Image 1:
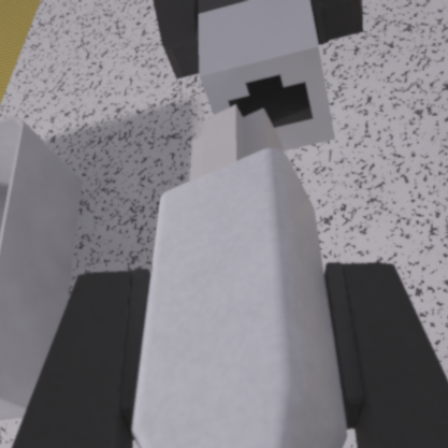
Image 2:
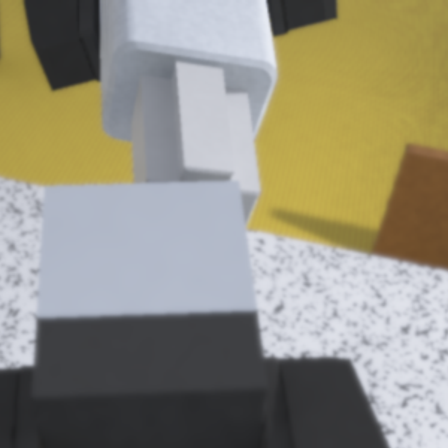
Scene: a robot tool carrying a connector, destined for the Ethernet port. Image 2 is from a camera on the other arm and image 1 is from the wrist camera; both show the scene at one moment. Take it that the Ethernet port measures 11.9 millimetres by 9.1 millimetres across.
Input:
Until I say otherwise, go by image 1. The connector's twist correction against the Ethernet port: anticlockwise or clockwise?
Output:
The twist correction is clockwise.

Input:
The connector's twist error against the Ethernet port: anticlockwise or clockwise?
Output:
The twist error is anticlockwise.

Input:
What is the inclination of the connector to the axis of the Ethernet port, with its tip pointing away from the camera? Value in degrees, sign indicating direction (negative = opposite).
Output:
8

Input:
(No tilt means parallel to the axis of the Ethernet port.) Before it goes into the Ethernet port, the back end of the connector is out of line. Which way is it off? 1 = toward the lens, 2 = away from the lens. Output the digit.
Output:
1

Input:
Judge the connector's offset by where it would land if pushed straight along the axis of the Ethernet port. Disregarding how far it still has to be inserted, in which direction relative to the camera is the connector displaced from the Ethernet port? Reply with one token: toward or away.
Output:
away

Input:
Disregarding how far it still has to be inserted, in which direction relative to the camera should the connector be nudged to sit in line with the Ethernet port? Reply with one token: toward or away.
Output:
toward

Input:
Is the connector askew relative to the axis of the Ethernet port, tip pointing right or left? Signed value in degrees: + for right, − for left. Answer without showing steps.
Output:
1
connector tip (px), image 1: (237, 141)
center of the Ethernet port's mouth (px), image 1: (271, 109)
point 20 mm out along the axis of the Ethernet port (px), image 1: (281, 205)
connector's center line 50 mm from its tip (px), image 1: (242, 439)
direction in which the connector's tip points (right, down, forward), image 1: [-0.05, -0.76, 0.65]
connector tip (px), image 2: (197, 210)
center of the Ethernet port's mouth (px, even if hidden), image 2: (145, 254)
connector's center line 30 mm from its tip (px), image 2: (179, 14)
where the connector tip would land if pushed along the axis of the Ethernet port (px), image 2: (201, 249)
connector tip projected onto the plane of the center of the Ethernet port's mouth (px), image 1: (236, 116)
